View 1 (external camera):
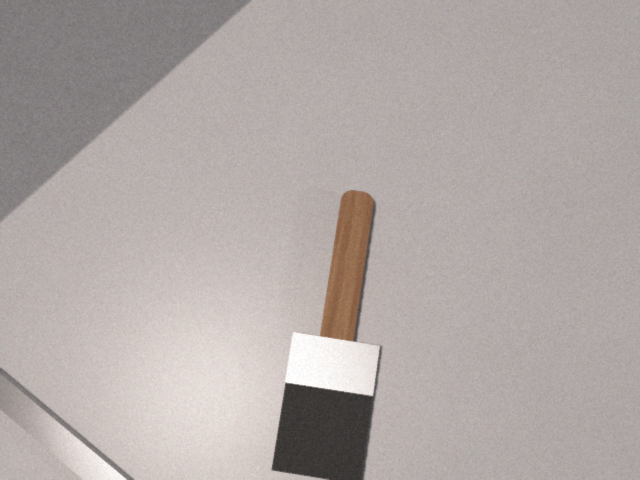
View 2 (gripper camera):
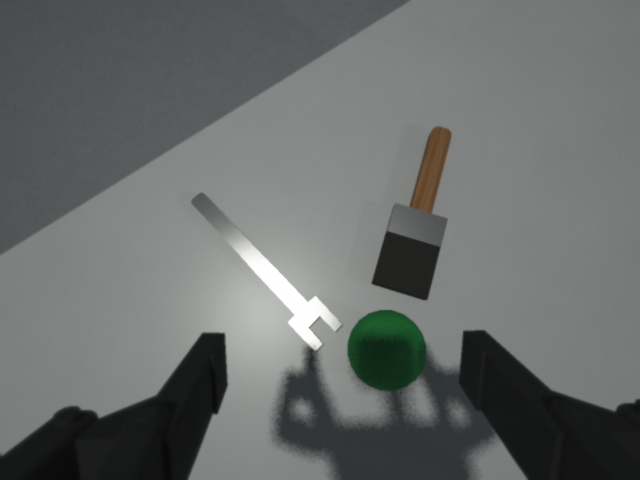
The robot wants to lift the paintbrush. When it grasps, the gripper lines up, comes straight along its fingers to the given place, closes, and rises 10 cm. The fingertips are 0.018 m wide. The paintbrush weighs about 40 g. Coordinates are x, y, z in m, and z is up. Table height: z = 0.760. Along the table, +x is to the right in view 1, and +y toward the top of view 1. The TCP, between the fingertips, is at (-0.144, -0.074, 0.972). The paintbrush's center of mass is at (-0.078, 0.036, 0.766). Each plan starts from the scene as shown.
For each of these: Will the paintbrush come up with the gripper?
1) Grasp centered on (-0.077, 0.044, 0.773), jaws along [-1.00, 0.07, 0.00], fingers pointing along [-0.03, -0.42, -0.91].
Yes
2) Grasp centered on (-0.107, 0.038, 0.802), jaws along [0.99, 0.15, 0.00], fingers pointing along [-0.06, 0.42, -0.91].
No
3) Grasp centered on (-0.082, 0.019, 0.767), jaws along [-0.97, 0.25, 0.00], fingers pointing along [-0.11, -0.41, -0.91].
Yes
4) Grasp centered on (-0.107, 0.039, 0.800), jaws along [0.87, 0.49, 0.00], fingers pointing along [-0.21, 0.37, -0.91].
No
